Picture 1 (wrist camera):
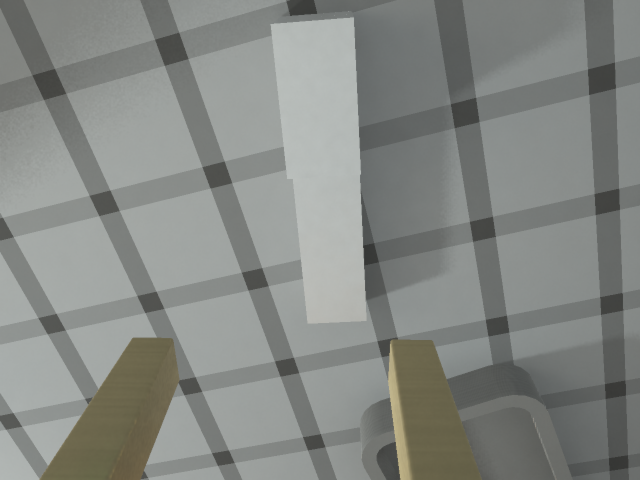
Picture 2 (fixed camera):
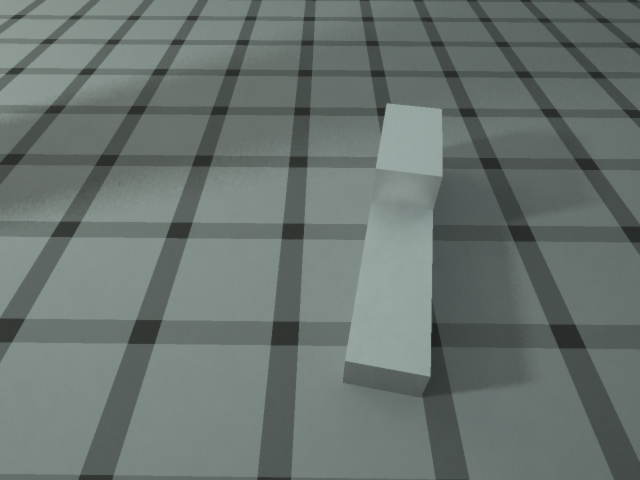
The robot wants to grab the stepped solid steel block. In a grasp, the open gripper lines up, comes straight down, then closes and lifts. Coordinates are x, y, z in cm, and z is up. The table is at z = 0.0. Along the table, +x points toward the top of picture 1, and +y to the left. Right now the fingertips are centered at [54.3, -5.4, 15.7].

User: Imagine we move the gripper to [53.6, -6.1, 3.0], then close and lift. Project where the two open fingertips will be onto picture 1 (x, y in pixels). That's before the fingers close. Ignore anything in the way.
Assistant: [280, 174] and [378, 174]

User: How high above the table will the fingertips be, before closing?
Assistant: 3.0 cm

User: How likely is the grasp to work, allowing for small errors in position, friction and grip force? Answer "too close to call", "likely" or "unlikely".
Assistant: too close to call

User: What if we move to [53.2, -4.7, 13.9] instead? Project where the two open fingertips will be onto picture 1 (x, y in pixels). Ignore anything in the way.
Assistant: [171, 350] and [346, 352]

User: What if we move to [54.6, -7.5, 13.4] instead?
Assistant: [297, 286] and [476, 287]

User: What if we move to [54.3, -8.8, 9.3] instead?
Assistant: [352, 221] and [489, 221]
